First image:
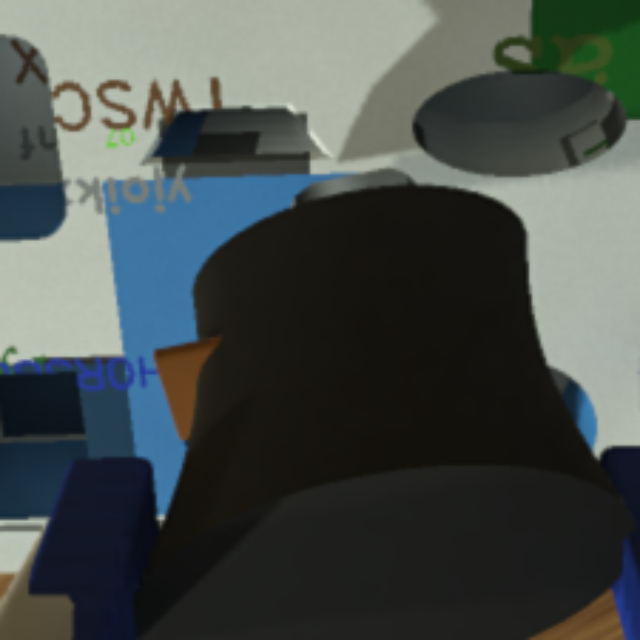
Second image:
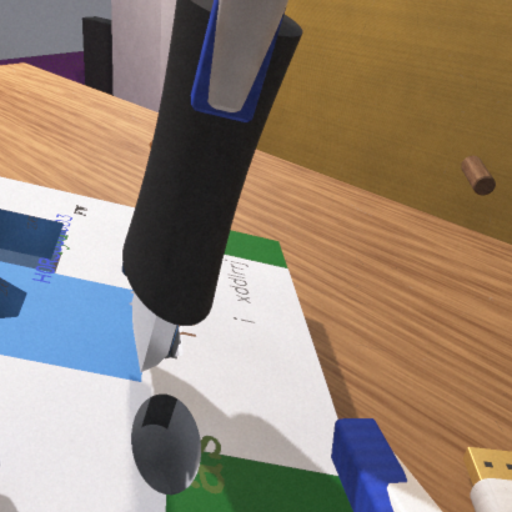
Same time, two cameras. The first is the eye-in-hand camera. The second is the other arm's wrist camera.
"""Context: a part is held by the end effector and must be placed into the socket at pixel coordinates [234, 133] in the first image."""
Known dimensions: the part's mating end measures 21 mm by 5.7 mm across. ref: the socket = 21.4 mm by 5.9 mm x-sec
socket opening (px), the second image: [167, 334]
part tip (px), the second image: [145, 349]
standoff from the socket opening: 5.0 mm
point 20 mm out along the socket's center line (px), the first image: [215, 195]
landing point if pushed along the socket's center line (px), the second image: [140, 367]
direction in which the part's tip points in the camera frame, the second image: [-0.22, 0.80, 0.55]
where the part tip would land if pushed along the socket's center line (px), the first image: [354, 175]
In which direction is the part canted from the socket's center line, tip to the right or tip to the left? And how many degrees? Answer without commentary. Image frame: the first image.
left, 2°
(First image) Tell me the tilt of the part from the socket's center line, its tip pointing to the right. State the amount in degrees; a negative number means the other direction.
-2
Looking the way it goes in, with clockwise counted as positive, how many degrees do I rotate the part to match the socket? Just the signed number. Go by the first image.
+10
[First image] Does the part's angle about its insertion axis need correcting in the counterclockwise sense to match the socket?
No.
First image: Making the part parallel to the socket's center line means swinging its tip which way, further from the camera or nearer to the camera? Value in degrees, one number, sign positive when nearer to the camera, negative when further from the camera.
-1
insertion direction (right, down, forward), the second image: [-0.24, 0.82, 0.52]
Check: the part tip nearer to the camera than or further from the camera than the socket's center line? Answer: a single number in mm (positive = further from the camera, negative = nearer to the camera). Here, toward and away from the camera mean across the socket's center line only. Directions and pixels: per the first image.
2.9
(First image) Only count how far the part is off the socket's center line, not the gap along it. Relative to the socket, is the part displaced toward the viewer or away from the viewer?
Away from the viewer
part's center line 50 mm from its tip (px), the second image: [204, 128]
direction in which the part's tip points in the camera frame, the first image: [-0.05, -0.39, 0.92]
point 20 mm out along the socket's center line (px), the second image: [188, 264]
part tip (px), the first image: [353, 190]
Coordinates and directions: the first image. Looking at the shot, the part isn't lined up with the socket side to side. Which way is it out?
Right
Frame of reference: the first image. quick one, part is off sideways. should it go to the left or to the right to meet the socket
to the left
